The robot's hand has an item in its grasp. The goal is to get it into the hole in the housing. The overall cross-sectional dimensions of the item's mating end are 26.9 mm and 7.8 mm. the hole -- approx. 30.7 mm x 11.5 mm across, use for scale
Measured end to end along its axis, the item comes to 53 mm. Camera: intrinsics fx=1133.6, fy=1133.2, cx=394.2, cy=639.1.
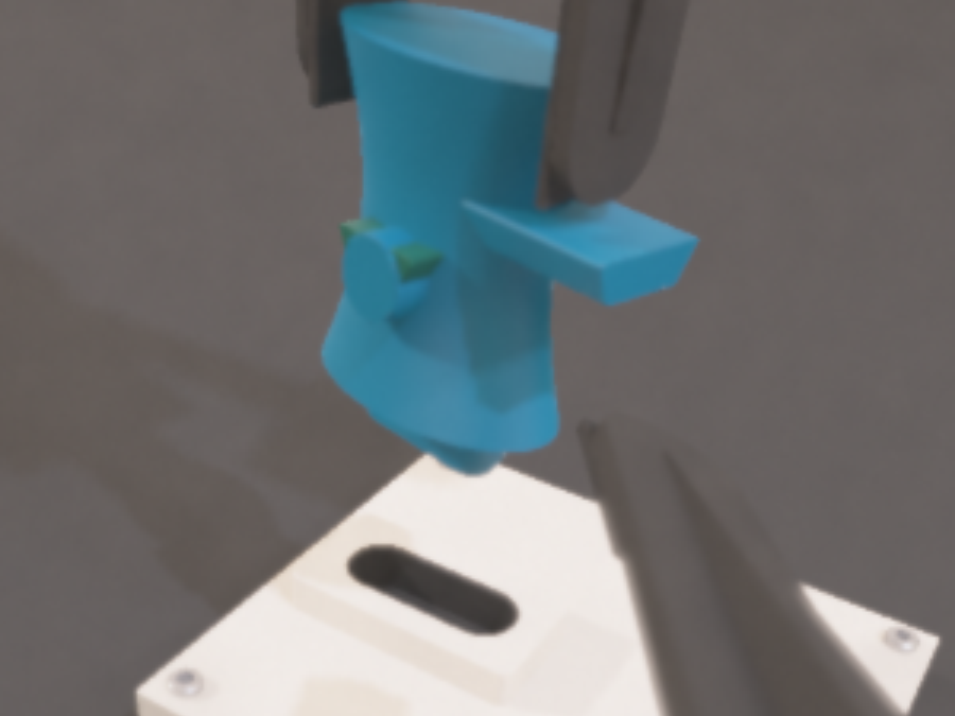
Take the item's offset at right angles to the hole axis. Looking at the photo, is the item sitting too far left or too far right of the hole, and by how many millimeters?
Too far left, 2.6 mm
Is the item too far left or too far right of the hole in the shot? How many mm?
Left, 2.6 mm
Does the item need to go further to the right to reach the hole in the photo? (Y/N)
Y
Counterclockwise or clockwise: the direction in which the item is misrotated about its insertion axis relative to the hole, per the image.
clockwise
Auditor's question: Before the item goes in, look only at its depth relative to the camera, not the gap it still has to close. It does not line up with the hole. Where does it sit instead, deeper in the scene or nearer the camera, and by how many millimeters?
Nearer the camera, 4.6 mm
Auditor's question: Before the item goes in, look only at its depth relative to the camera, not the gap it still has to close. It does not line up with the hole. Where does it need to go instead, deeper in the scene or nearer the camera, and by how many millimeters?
Deeper in the scene, 4.6 mm
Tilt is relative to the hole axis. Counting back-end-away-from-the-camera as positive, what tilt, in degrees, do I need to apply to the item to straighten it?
-2.0 degrees
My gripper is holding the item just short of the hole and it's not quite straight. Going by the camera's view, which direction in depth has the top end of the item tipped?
Away from the camera
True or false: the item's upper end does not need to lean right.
true
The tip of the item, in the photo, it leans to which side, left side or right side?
left
